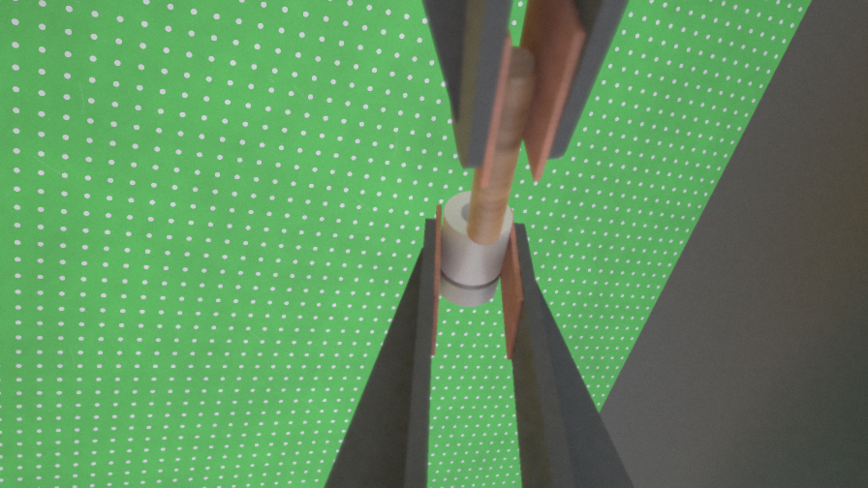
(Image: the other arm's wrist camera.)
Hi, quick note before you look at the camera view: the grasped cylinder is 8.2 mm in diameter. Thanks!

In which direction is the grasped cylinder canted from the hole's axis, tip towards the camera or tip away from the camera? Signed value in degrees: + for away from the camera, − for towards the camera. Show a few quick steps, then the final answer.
If it were straight, the grasped cylinder would be seen about 46° from end-on
It's seen about 28° from end-on
Its rear end leans 46 - 28 = 18° towards the camera, so its tip points away from the camera
Final answer: +18
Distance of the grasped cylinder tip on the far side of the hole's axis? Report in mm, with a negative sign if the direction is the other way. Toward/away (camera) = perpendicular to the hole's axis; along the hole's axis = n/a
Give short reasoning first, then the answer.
Tip at (483,231), hole at (478,213)
Gap along the axis ≈ 6.5 mm
Pushed straight in, it lands at (479,250)
Its miss has a component of 35.8 px towards the camera
Scale that way ≈ 2.75 px/mm
Offset = 35.8 / 2.75 = 13.0 mm
Final answer: -13.0
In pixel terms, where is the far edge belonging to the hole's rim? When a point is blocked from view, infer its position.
(480,201)
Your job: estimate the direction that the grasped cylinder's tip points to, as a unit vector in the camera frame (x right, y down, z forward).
[-0.01, 0.44, 0.90]
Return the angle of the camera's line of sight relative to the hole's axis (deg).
48°
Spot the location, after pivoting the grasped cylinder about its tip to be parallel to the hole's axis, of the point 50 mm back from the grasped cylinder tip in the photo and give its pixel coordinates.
(520,37)
